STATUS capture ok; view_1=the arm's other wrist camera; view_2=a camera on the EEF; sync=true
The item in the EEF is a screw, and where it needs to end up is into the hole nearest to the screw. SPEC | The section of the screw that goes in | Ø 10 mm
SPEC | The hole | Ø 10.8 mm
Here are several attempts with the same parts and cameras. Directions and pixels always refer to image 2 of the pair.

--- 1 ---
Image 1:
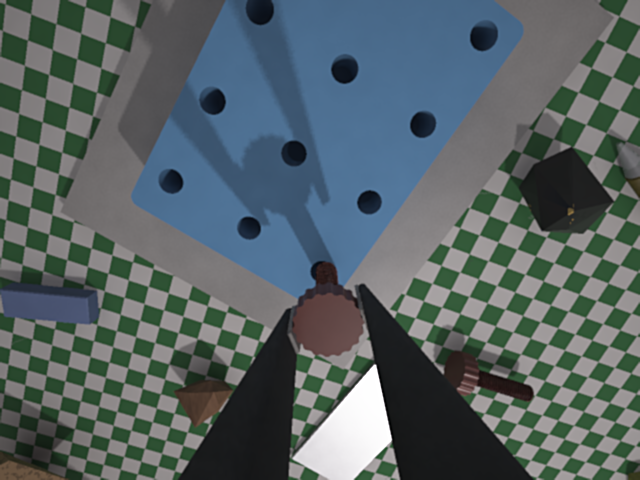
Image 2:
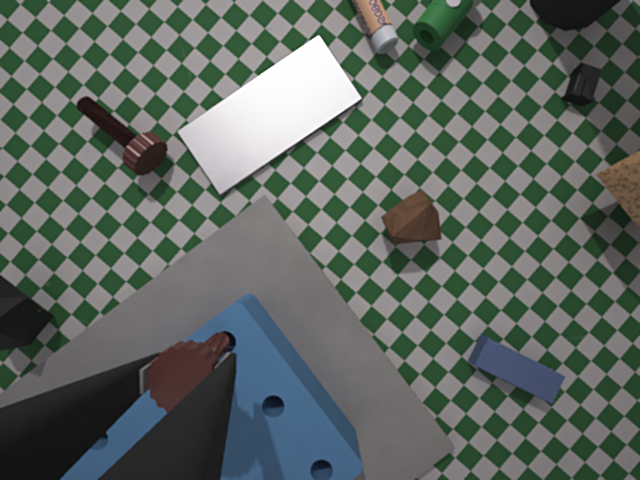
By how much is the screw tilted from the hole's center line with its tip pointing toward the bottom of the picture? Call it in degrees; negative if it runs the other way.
0

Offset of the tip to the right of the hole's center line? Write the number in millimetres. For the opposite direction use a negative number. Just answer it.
-2

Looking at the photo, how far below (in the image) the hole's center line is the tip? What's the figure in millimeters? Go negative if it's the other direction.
0

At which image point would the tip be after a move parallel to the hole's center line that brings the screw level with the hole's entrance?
x=220, y=341

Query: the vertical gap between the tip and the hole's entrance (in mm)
1 mm

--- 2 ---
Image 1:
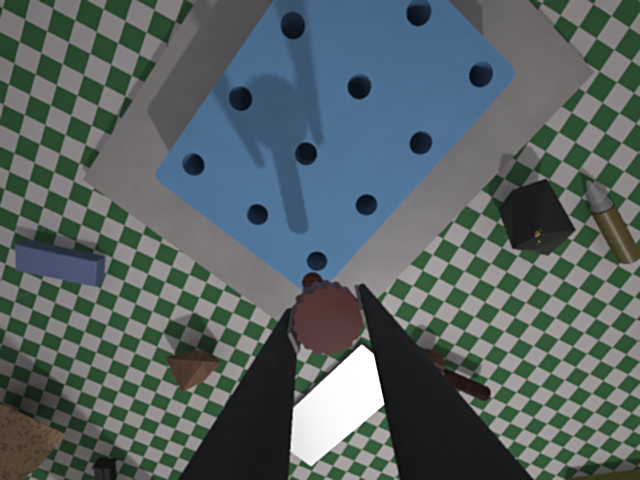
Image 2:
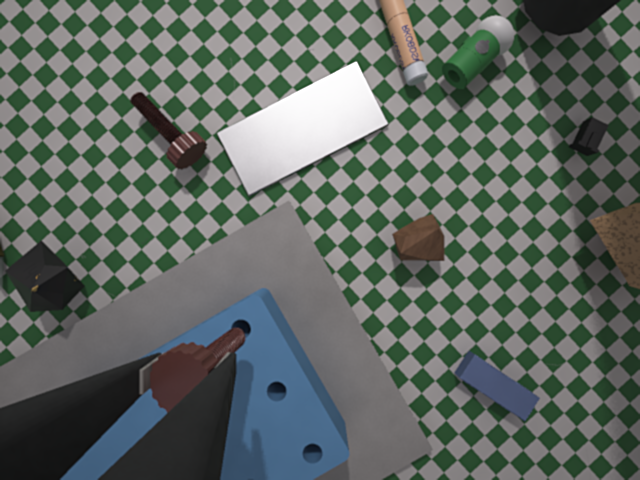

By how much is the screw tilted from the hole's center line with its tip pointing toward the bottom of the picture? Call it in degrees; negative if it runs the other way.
-4

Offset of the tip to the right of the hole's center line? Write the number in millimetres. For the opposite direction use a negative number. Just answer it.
3

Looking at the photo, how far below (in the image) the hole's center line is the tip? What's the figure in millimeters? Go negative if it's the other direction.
-2

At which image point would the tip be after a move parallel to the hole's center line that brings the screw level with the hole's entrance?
x=245, y=326

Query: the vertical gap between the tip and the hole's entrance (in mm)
22 mm

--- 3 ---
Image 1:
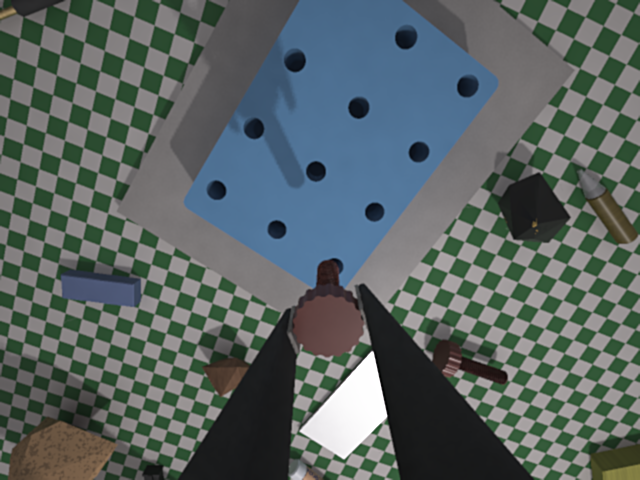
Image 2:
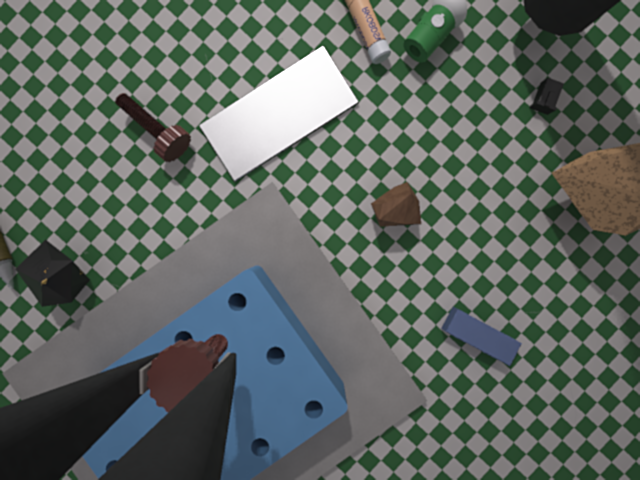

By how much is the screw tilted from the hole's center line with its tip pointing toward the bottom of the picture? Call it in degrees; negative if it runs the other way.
2

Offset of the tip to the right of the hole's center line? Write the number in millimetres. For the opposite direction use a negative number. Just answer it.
-1

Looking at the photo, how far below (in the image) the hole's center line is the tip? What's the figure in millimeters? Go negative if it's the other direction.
13

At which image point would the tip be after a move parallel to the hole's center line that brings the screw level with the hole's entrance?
x=236, y=324

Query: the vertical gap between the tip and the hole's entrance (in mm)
38 mm
